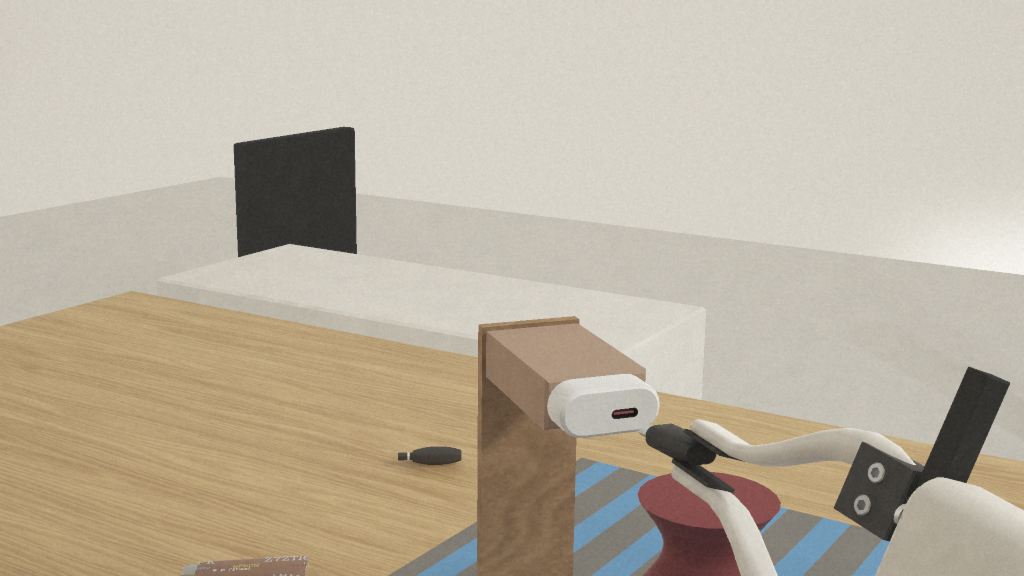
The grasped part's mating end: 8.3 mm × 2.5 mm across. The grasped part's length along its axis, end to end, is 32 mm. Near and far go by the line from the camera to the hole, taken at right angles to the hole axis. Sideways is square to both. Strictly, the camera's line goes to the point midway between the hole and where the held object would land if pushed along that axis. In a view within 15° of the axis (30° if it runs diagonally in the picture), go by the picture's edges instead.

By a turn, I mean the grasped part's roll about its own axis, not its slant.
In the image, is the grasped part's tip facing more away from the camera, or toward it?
away
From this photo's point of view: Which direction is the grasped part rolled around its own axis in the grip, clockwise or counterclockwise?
counterclockwise
